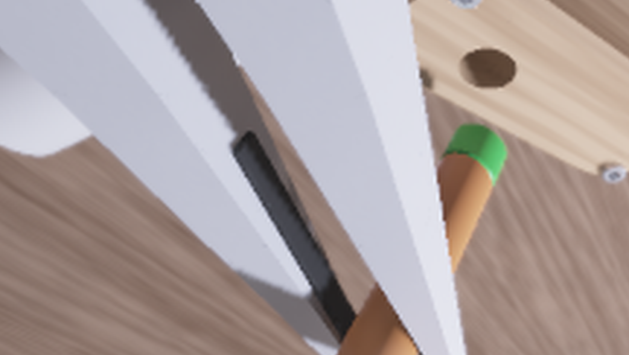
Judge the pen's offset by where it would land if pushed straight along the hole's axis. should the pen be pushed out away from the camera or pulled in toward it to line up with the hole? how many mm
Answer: pulled in toward the camera, 5.4 mm

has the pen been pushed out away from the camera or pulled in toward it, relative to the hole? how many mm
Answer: pushed out away from the camera, 5.4 mm

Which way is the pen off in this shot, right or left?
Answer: It's off to the left.

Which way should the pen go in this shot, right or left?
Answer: It should go right.

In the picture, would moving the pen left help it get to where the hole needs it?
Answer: No

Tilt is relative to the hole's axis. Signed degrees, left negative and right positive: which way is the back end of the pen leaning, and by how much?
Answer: -21°

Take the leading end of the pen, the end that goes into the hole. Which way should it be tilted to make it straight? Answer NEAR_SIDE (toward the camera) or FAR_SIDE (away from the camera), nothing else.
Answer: NEAR_SIDE

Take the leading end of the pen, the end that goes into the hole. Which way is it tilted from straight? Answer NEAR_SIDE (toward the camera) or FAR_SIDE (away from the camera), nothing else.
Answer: FAR_SIDE

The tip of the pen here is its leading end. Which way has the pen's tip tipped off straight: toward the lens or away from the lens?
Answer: Away from the lens, by 22°.
